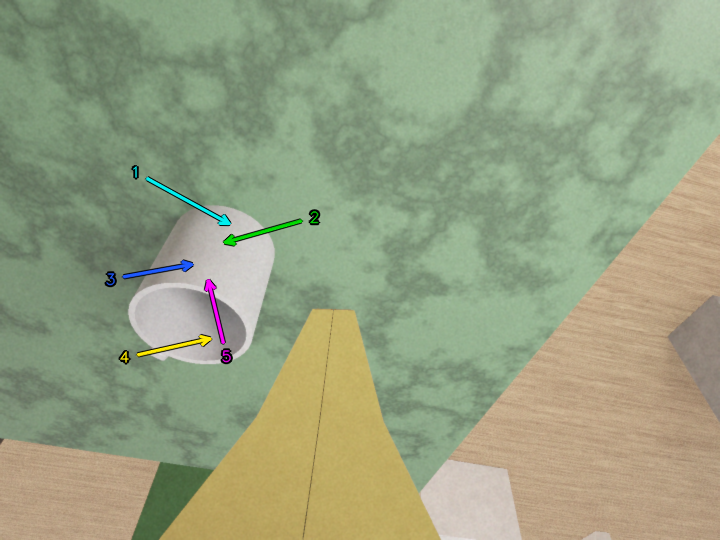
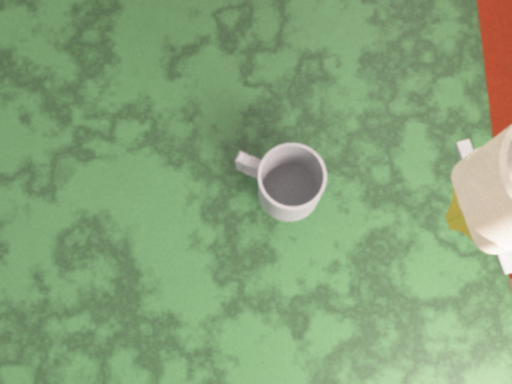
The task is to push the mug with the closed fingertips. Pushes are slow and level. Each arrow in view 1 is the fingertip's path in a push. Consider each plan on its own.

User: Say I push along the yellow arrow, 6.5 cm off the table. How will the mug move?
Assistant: It slides, and turns counterclockwise by about 30° (seen from above).

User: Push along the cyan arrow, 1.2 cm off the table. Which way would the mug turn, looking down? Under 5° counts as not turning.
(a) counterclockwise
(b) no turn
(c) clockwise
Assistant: c

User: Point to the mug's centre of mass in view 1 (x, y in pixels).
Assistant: (207, 282)
